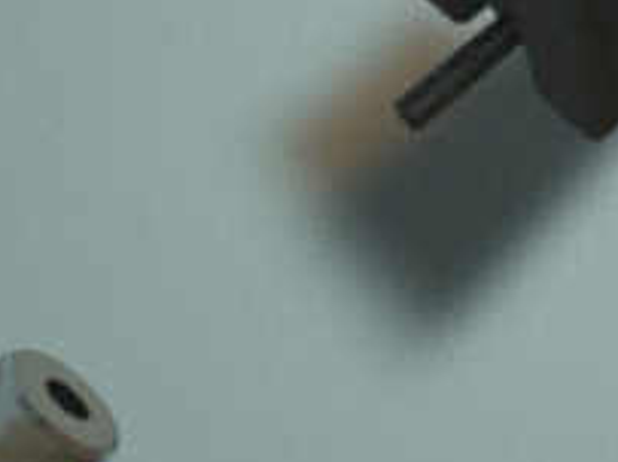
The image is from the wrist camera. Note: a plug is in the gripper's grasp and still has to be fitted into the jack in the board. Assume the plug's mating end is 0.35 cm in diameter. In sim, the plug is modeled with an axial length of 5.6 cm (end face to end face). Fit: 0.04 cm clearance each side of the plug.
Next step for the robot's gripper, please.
It's lined up and straight, so guide it straight in.
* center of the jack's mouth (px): (67, 399)
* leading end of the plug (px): (402, 119)
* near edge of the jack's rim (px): (58, 407)
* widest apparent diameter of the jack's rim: 58 px
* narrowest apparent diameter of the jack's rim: 23 px
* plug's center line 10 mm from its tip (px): (487, 48)
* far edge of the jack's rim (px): (76, 392)
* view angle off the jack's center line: 72.4°
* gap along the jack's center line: 30 mm
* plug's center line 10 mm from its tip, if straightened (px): (487, 49)
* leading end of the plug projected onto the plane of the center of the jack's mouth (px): (67, 399)
